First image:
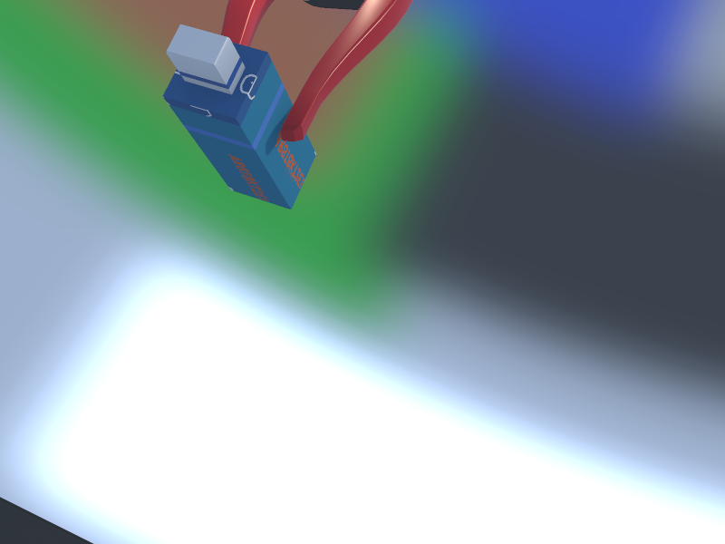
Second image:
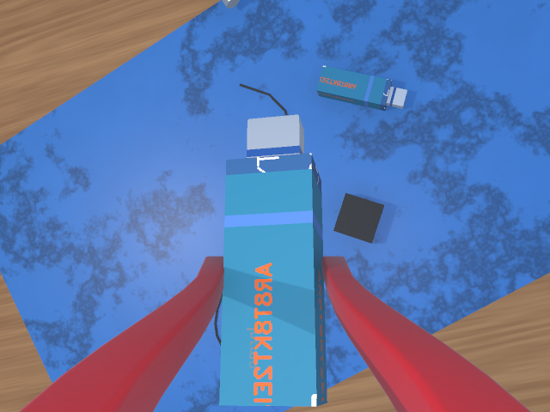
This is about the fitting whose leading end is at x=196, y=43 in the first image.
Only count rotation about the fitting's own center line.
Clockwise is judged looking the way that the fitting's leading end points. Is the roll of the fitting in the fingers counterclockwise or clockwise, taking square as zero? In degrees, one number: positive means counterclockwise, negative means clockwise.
11.4

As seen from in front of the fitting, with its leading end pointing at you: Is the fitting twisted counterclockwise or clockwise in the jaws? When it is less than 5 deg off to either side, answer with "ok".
clockwise

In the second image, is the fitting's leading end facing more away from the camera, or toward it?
away

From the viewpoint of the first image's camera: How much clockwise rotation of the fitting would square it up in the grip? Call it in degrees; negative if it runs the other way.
-11.4

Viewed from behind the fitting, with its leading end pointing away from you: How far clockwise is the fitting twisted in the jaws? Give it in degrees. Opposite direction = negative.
-11.4
